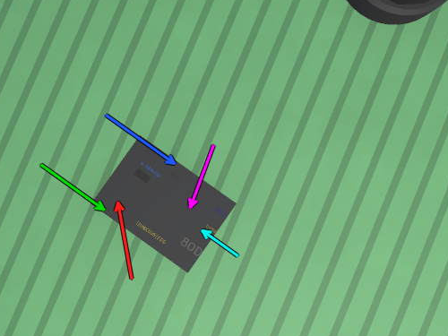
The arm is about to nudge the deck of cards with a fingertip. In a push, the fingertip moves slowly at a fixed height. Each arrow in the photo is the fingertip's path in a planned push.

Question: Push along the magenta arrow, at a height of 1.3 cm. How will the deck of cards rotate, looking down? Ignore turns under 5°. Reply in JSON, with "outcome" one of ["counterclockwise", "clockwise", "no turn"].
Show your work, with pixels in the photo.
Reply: The push goes from [213, 145] to [190, 206].
In the photo, it goes mostly down.
The center of mass is at [164, 203].
The push's line passes right of the center of mass.
Pushing down, right of the center of mass, turns it clockwise.
Answer: {"outcome": "clockwise"}
